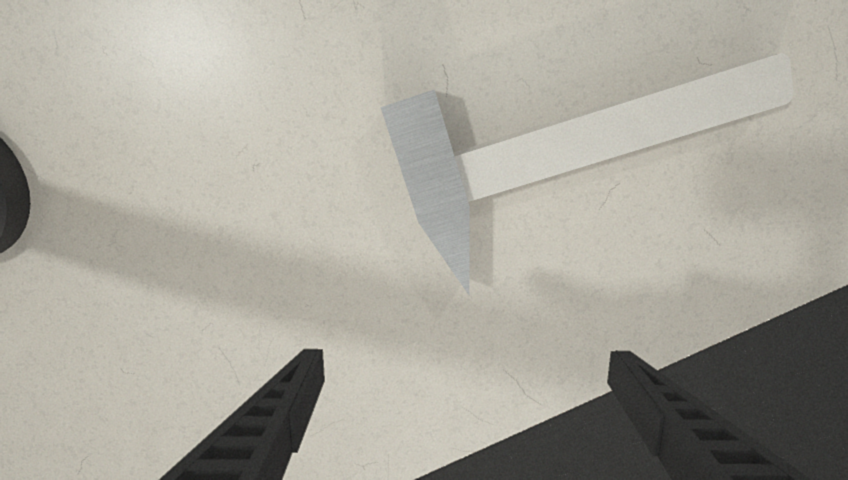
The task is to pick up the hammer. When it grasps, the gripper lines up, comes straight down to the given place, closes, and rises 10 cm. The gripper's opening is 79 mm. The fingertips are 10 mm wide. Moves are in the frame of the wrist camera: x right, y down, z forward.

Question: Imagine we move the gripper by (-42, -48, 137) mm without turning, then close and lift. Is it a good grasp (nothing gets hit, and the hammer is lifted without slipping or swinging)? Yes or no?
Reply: No

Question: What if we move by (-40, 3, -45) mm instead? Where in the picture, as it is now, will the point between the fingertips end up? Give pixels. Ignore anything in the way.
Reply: (272, 443)

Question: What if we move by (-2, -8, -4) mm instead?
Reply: (460, 340)

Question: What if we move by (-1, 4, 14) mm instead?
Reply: (457, 366)
